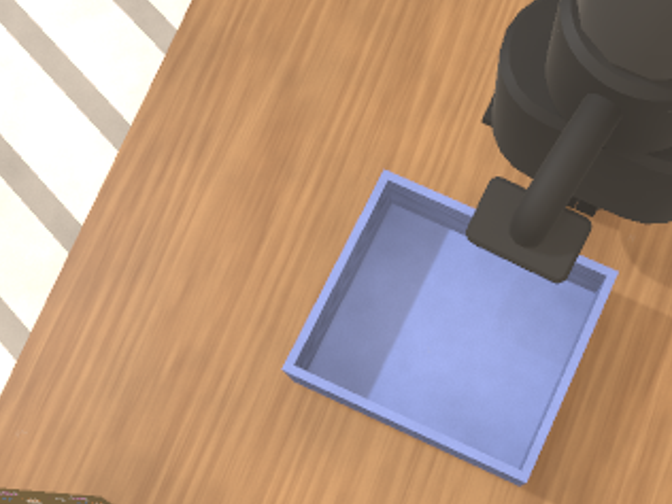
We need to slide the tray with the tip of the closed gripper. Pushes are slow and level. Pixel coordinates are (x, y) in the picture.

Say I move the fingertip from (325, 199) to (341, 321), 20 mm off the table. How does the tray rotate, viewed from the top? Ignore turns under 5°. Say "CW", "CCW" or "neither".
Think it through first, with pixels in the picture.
In the picture, it goes mostly down.
The center of mass is at (451, 330). Projected to the push's height, it's at (452, 326).
The push's line passes left of the center of mass.
Pushing down, left of the center of mass, turns it counterclockwise.
Answer: CCW
